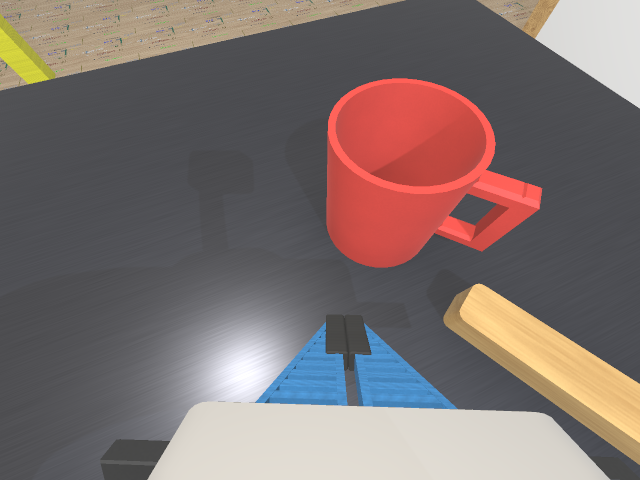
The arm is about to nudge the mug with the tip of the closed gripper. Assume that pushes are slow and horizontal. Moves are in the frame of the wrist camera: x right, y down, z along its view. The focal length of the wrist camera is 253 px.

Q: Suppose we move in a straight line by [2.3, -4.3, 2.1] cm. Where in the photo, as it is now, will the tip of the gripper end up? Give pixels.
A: [377, 241]

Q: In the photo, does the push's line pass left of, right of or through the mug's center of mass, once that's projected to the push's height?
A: Through it

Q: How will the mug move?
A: It slides along with almost no turn.
